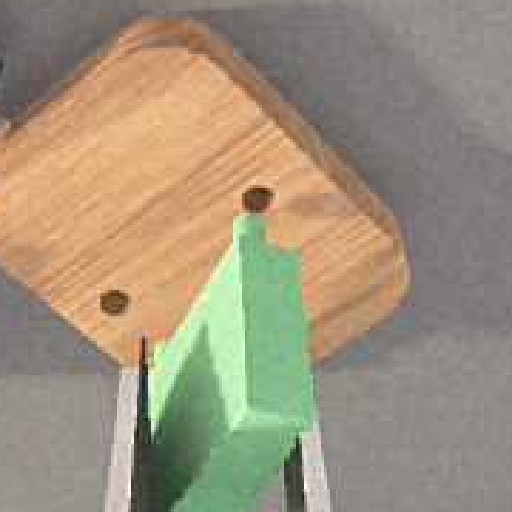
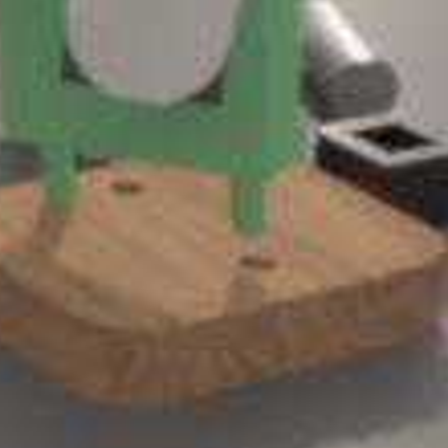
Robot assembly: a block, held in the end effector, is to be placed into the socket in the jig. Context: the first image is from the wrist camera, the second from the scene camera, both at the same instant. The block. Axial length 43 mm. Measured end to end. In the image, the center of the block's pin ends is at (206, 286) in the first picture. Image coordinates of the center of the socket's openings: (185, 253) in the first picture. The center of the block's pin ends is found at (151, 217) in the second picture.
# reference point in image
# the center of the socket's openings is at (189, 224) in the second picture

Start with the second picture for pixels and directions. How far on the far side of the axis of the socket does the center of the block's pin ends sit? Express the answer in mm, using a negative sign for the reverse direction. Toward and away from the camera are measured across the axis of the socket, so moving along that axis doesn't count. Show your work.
The second picture: leading end at (151, 217), socket at (189, 224)
The first picture: leading end at (206, 286), socket at (185, 253)
Let g be the gap along the axis, d the offset away from the second picture's camera, and s the offset to the right in the second picture
s ≈ -5.5 mm
In the second picture it looks 0.6 mm out along the axis: 0.92 g + 0.38 d = 0.6
In the first picture it looks 3.7 mm across the axis (right is positive): -1.0 d - 0.07 s = 3.7
Solving: g = 2.0 mm, d = -3.3 mm
Final answer: -3.3
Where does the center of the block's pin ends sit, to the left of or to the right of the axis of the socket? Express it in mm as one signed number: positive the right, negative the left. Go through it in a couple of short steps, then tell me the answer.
Leading end at (151, 217), socket at (189, 224)
Gap along the axis ≈ 2.0 mm
Pushed straight in, it lands at (150, 229)
Its miss has a component of 38.2 px to the left
Scale that way ≈ 6.89 px/mm
Offset = 38.2 / 6.89 = 5.5 mm
Final answer: -5.5
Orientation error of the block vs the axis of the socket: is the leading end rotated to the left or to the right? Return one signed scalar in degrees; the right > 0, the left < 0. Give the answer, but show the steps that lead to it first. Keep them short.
Leading end at (151, 217)
10 mm back along its center line: (148, 152)
If it were straight, that would be at (157, 152)
The difference has a component of 8.6 px to the left
At about 7.01 px/mm, that's 8.6 / 7.01 = 1.2 mm
Its tail end leans asin(1.2 / 10) = 7° that way, so its leading end points to the right
Final answer: 7
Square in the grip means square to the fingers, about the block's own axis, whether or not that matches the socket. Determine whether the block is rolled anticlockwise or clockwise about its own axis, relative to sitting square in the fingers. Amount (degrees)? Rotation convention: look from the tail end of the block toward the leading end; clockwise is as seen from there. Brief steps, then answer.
Across its leading end, its midline runs from (46, 199) to (263, 236)
Square in the fingers, that would run from (28, 218) to (276, 215)
So it's rolled about 25° clockwise
Final answer: 25° clockwise
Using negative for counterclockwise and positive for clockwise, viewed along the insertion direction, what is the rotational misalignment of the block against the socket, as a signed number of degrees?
-24°
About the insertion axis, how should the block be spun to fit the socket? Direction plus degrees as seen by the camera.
CW 24°
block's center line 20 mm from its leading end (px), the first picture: (208, 380)
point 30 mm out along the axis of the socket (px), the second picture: (207, 29)
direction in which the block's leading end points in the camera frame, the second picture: [0.07, 0.94, 0.34]
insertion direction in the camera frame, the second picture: [-0.05, 0.94, 0.35]
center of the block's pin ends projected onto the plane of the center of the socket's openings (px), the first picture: (206, 279)
